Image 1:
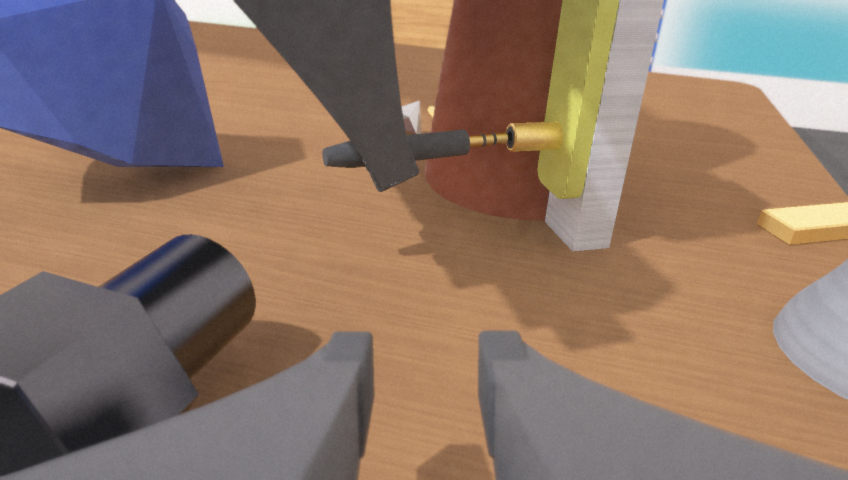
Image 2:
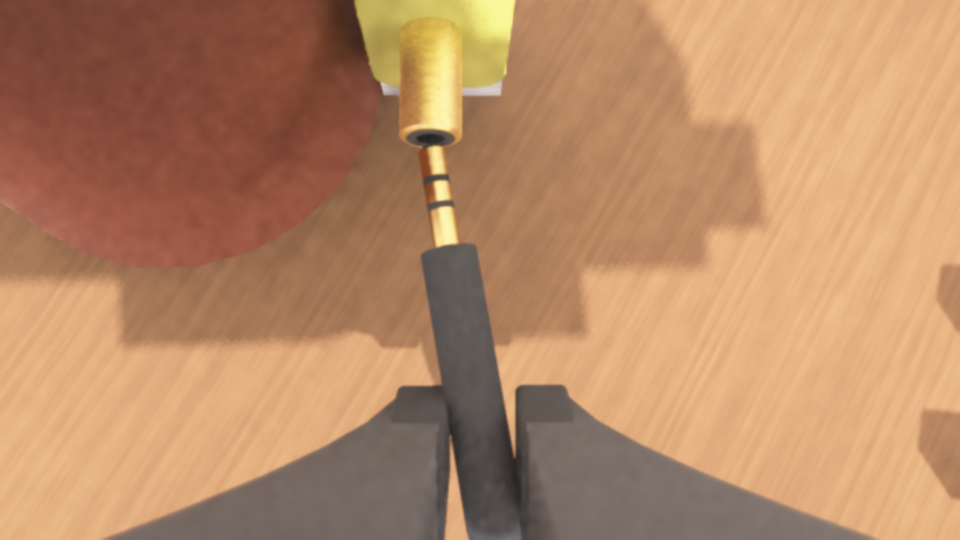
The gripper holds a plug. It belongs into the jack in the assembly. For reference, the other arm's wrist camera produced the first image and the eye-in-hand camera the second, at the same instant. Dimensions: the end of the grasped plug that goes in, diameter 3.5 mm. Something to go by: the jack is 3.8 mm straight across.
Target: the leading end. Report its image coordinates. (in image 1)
(506, 137)
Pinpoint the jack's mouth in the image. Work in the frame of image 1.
(510, 137)
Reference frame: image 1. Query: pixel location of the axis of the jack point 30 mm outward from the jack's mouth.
(411, 141)
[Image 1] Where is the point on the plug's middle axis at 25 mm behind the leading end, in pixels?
(429, 146)
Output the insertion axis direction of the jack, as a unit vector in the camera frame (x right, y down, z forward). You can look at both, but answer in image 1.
[0.96, -0.08, 0.26]
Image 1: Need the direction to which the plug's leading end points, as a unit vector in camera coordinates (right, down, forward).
[0.91, -0.16, 0.39]
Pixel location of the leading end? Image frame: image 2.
(430, 147)
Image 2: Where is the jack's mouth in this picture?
(430, 138)
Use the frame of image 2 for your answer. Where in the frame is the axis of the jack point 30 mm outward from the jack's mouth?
(429, 369)
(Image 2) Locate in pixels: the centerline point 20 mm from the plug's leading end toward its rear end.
(456, 297)
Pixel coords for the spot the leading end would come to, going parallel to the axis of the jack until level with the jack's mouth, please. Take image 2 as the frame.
(430, 138)
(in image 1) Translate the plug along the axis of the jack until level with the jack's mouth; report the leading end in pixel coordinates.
(510, 137)
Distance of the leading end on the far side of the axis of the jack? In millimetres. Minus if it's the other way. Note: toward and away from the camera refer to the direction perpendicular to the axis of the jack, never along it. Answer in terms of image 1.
0.0
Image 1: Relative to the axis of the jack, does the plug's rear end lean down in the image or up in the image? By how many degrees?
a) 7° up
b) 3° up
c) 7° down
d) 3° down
d
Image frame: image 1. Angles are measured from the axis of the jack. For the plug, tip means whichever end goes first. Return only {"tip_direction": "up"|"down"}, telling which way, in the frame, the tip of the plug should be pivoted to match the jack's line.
{"tip_direction": "down"}
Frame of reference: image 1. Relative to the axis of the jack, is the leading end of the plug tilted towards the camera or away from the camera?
away
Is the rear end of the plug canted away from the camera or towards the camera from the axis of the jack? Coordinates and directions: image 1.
towards
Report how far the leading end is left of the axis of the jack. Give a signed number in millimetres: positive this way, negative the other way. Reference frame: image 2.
0.0
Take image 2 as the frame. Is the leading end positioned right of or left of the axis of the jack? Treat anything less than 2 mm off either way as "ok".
ok
